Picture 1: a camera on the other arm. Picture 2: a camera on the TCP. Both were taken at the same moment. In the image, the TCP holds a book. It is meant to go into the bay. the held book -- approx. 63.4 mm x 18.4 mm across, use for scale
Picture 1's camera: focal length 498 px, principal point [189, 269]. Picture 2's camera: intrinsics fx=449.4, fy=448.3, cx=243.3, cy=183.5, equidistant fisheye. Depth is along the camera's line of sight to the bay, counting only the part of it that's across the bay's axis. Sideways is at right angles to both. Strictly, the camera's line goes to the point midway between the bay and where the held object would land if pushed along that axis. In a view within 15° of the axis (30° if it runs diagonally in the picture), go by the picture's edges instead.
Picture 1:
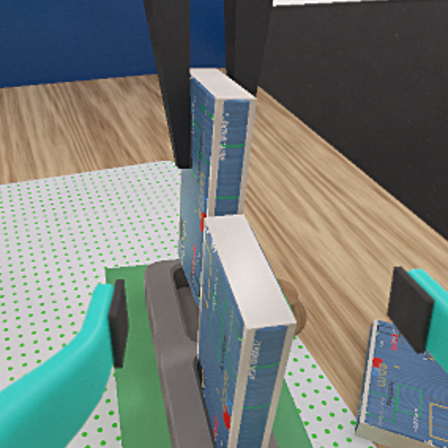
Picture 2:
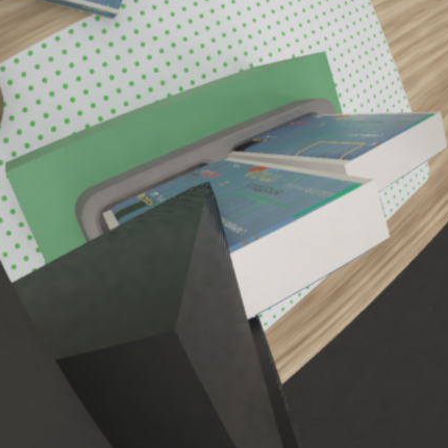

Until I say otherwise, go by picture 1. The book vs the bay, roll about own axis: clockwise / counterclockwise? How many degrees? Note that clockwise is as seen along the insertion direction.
1 degree counterclockwise

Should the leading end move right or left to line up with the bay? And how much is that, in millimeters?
2.7 mm left

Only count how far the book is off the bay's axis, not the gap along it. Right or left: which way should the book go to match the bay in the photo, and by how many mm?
Left, 2.7 mm

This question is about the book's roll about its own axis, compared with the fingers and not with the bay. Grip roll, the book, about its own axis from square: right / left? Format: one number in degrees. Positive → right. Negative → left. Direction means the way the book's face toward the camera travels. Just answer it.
+1

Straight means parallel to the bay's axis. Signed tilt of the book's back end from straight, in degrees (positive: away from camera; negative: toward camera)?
+8°
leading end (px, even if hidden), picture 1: [202, 278]
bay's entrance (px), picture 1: [196, 299]
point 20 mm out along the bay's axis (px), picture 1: [197, 272]
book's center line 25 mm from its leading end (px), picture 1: [205, 238]
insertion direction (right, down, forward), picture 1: [-0.03, 0.77, 0.64]
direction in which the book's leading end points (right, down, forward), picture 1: [-0.05, 0.85, 0.53]
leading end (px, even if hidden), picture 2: [175, 200]
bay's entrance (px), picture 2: [163, 202]
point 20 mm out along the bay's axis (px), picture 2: [179, 208]
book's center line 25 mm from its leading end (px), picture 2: [190, 209]
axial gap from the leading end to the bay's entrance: 16.3 mm
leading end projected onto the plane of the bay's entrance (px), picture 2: [162, 196]
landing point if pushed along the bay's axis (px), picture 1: [201, 299]

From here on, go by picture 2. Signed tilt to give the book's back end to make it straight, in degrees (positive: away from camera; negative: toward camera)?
+8°
